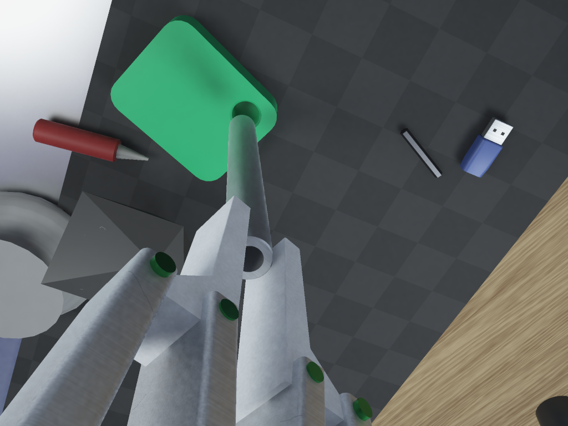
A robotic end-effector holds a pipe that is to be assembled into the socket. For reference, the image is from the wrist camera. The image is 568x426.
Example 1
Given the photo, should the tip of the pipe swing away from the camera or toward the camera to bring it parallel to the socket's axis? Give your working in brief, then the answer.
If it were straight, the pipe would be seen about 21° from end-on
It's seen about 15° from end-on
Its rear end leans 21 - 15 = 6° toward the camera, so its tip points away from the camera
Answer: Toward
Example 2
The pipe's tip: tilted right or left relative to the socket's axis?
Left
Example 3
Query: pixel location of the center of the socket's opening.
[245, 115]
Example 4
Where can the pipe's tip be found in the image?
[242, 127]
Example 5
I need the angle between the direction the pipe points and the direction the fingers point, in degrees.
7 deg
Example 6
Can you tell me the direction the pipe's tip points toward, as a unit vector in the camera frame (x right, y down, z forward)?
[-0.09, -0.41, 0.91]
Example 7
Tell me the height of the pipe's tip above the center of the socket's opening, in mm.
18.5 mm
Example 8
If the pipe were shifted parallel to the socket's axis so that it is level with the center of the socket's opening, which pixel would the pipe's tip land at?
[244, 115]
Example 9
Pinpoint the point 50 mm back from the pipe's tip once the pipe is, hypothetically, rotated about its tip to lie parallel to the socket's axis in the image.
[233, 169]
